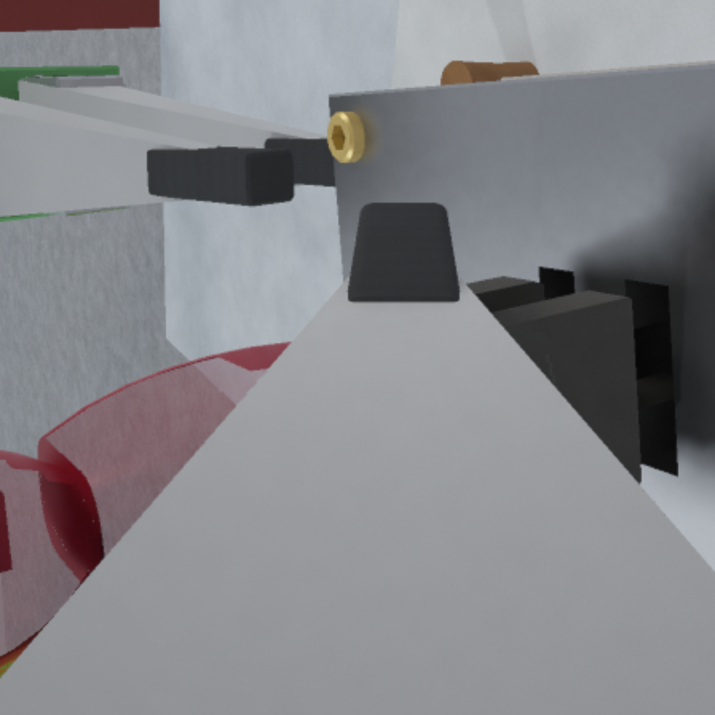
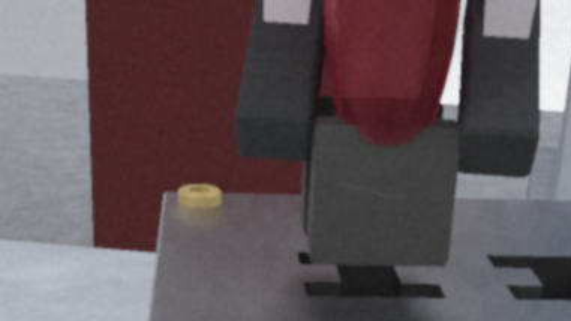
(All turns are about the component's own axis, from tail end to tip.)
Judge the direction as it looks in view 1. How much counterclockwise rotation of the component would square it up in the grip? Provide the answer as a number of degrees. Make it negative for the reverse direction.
-9
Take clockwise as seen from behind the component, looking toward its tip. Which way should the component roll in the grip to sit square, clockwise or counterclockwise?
clockwise
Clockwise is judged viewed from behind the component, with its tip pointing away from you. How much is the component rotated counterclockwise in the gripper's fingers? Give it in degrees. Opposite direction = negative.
9
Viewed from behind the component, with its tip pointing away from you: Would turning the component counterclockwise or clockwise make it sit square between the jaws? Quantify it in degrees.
clockwise, 9°
